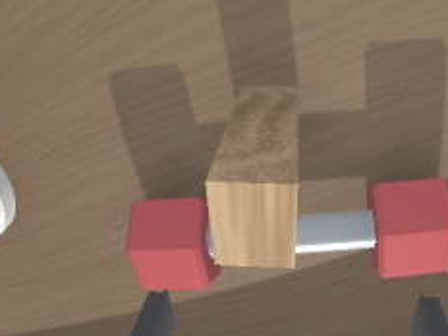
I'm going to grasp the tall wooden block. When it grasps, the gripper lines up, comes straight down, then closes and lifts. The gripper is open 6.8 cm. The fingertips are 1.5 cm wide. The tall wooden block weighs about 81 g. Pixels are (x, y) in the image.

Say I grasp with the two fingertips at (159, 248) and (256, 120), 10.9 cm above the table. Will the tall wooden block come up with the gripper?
No.
